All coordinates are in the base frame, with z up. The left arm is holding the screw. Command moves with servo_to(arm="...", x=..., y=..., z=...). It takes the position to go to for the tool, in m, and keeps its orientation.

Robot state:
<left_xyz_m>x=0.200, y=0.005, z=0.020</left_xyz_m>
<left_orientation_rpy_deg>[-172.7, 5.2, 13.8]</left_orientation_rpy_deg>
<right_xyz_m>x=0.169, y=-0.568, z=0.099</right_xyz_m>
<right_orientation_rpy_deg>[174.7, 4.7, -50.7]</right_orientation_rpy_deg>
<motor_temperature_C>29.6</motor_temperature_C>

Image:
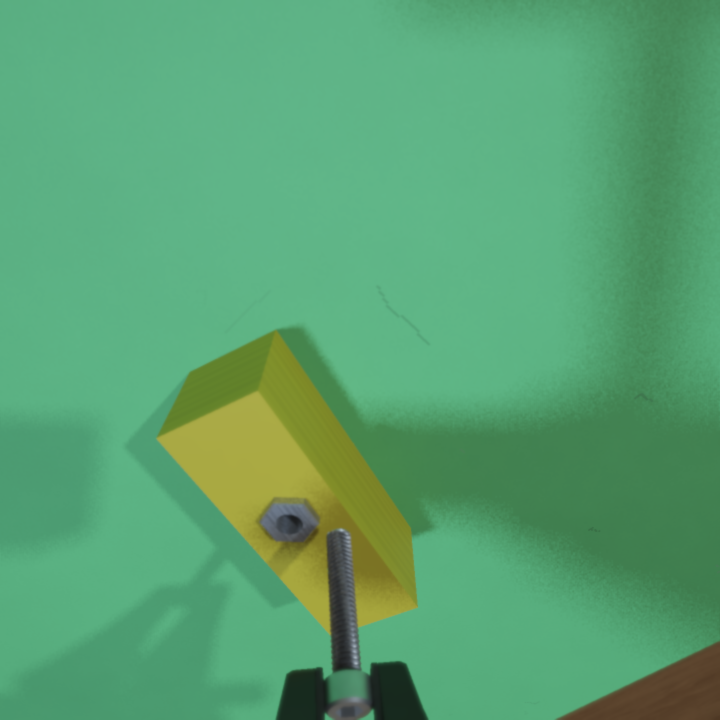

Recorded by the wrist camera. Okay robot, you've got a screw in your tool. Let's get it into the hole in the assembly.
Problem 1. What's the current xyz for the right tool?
x=0.169, y=-0.568, z=0.099

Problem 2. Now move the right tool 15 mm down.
servo_to(arm="right", x=0.169, y=-0.568, z=0.084)

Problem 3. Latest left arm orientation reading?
[-172.7, 5.2, 13.8]
